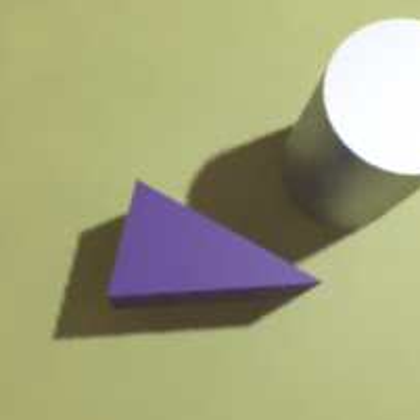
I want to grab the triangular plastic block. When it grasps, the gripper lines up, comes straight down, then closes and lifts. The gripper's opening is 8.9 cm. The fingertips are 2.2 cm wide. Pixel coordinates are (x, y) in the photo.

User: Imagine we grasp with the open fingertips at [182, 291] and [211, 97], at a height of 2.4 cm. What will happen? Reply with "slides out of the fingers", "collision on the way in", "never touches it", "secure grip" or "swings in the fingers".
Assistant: collision on the way in
